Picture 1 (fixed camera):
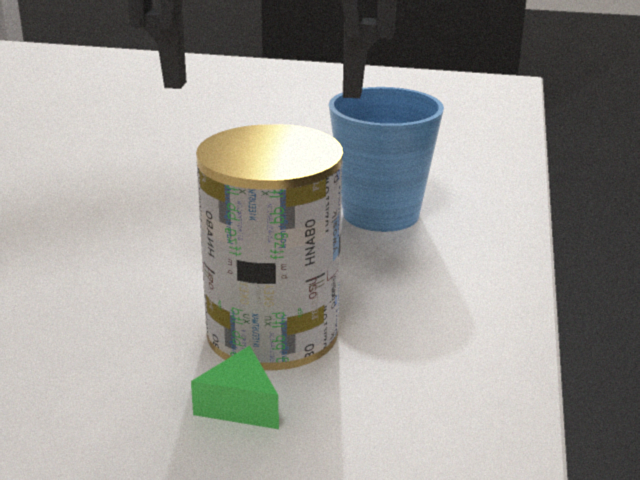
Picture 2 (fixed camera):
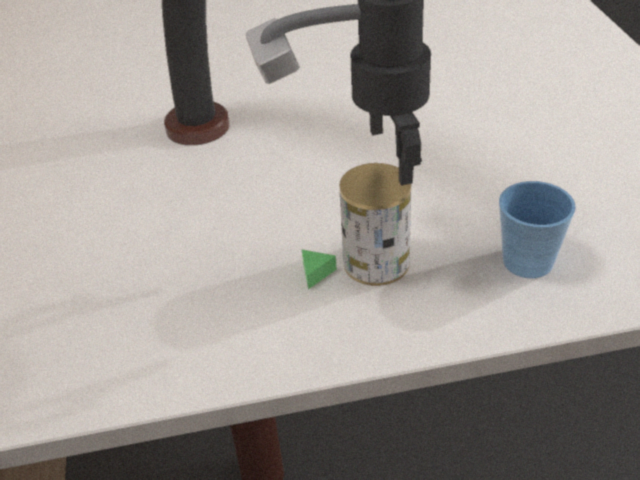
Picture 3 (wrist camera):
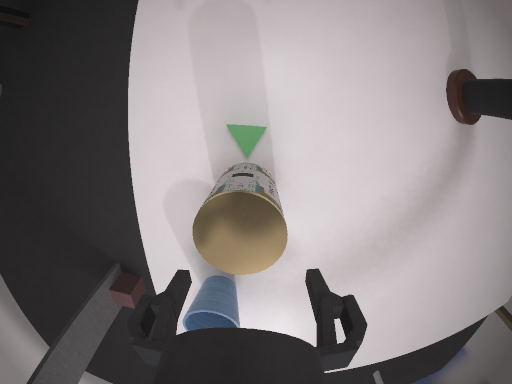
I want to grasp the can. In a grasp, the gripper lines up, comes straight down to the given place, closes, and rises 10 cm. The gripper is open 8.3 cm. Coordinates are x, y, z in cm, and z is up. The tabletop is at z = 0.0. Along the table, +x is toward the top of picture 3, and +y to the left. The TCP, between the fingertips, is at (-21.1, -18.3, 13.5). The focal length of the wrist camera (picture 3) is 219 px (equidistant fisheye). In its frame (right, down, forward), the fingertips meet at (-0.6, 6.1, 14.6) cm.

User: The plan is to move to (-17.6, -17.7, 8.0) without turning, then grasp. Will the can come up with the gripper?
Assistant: Yes.
